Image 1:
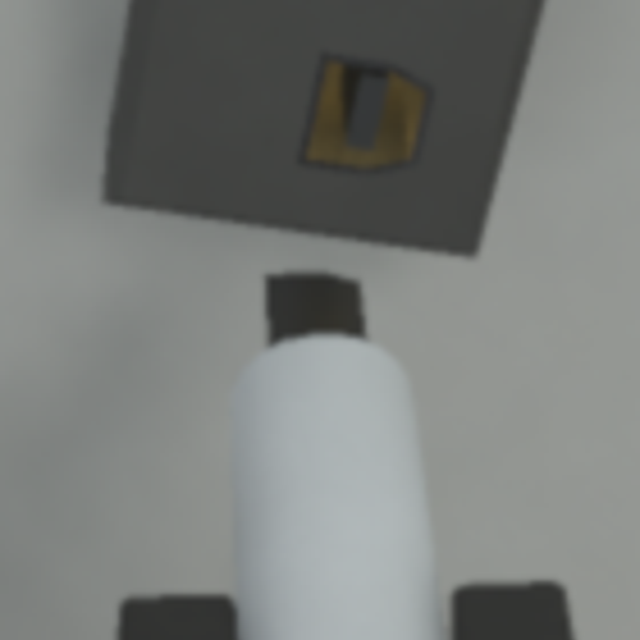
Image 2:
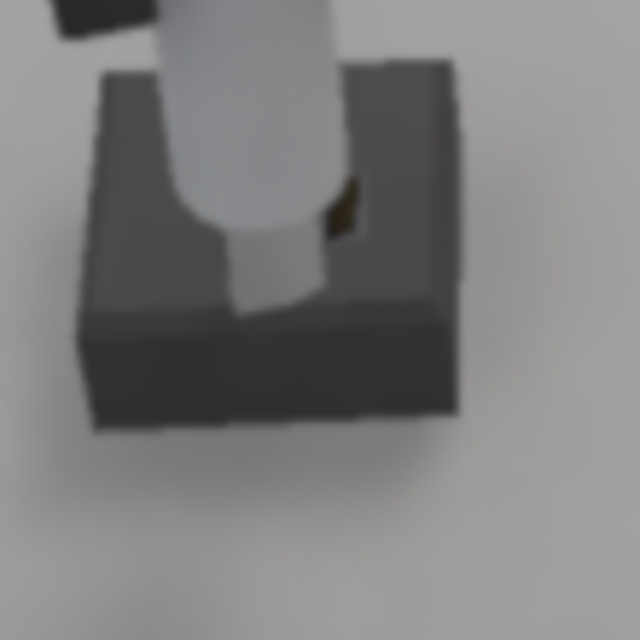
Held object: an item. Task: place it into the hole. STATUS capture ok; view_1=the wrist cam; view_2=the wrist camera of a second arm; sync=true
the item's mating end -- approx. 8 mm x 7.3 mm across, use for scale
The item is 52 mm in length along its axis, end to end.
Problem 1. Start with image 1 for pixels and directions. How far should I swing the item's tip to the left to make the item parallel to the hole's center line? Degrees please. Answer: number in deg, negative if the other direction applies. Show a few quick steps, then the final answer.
Tip at (313, 313)
30 mm back along its center line: (335, 570)
If it were straight, that would be at (326, 564)
The difference has a component of 8.6 px to the right
At about 15.12 px/mm, that's 8.6 / 15.12 = 0.6 mm
Its back end leans asin(0.6 / 30) = 1° that way, so its tip points to the left
Answer: -1
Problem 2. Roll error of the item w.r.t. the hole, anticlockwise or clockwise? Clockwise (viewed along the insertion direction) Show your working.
Across its tip, its midline runs from (266, 315) to (361, 310)
Matched to the hole, that would run from (266, 307) to (360, 319)
So it's rolled about 13° anticlockwise
Answer: Anticlockwise
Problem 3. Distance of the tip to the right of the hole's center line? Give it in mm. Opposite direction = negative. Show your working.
Tip at (313, 313), hole at (367, 118)
Gap along the axis ≈ 7.5 mm
Pushed straight in, it lands at (311, 260)
Its miss has a component of 66.5 px to the left
Scale that way ≈ 12.86 px/mm
Offset = 66.5 / 12.86 = 5.2 mm
Answer: -5.2
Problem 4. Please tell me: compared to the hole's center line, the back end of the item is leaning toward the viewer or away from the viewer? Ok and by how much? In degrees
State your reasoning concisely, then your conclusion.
Tip at (313, 313)
30 mm back along its center line: (335, 570)
If it were straight, that would be at (326, 564)
The difference has a component of 6.9 px away from the viewer
At about 11.77 px/mm, that's 6.9 / 11.77 = 0.6 mm
Its back end leans asin(0.6 / 30) = 1° that way, so its tip points toward the viewer
Answer: Away, 1°
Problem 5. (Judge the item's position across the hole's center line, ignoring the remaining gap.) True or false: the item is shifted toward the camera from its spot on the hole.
False
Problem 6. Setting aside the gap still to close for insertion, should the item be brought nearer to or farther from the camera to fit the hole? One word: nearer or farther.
nearer
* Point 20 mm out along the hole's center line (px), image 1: (381, 258)
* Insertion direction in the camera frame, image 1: [-0.05, -0.52, 0.85]
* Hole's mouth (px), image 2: (311, 207)
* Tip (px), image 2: (272, 270)
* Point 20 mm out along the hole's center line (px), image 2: (288, 38)
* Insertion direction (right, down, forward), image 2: [-0.04, 0.70, 0.72]
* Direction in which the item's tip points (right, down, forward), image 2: [-0.06, 0.69, 0.73]
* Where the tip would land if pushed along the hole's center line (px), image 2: (282, 331)
